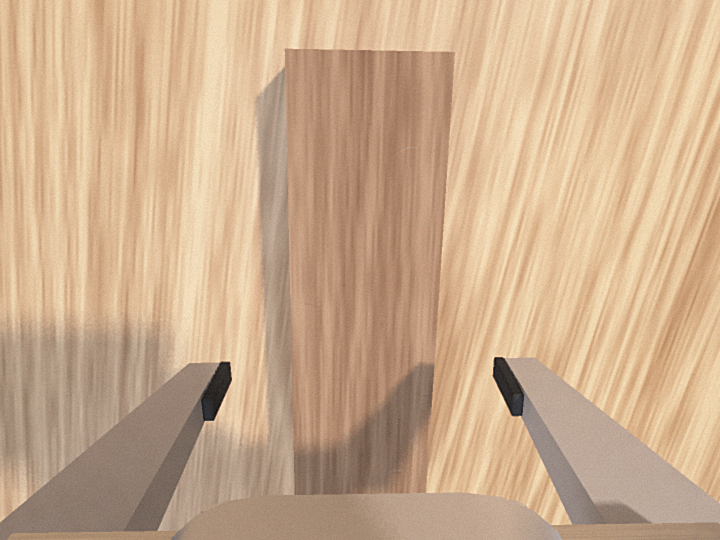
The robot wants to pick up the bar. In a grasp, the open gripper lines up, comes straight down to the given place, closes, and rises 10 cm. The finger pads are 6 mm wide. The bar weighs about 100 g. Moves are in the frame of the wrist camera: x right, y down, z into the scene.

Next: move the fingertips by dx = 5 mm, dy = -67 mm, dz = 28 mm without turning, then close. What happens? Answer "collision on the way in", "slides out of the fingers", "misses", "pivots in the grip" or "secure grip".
secure grip

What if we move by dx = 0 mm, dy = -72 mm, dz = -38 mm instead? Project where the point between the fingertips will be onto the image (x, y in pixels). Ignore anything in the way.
(363, 6)

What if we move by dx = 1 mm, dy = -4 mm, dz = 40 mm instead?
(365, 334)
